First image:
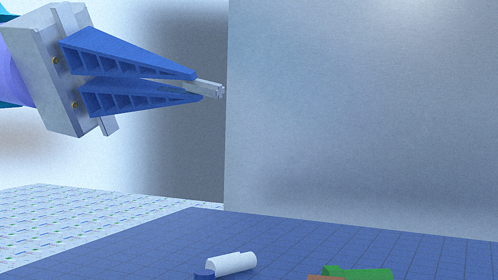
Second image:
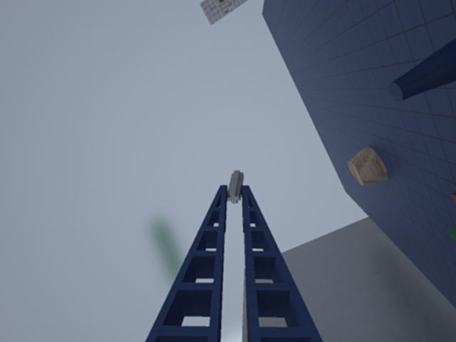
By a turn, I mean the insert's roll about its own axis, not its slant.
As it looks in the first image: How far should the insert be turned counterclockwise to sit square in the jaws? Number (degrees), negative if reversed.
13
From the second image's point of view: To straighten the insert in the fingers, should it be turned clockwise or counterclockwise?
clockwise
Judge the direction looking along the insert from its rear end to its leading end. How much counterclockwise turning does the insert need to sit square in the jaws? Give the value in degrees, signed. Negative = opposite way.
-13
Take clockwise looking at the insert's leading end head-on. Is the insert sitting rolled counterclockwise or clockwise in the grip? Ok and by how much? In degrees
13° clockwise
